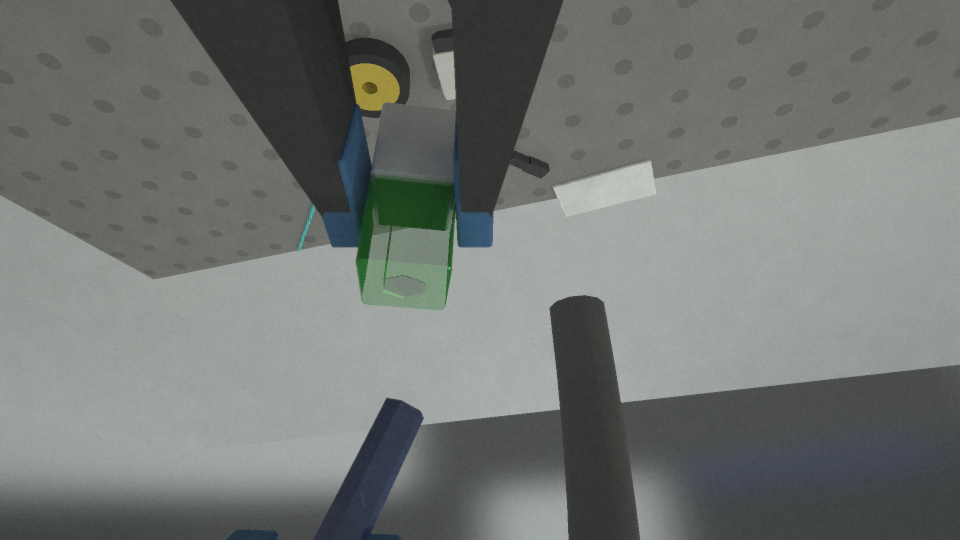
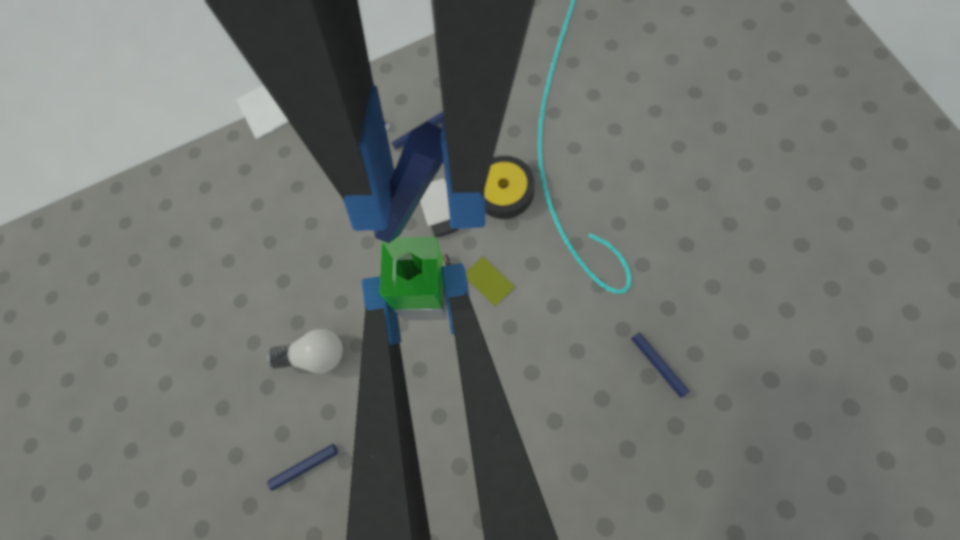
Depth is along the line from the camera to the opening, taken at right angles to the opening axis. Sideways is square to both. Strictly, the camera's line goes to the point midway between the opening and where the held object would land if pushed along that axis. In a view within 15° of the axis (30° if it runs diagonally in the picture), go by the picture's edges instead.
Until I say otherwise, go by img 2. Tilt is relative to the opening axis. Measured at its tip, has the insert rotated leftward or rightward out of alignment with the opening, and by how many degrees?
Leftward, 18°
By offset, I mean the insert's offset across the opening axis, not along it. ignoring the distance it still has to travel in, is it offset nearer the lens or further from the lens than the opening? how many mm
further from the lens, 4.5 mm
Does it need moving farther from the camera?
No.
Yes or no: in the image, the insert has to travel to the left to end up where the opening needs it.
No
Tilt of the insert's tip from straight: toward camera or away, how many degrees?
Away, 11°
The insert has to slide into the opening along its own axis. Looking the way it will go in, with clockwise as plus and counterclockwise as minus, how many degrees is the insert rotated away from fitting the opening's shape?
-12°
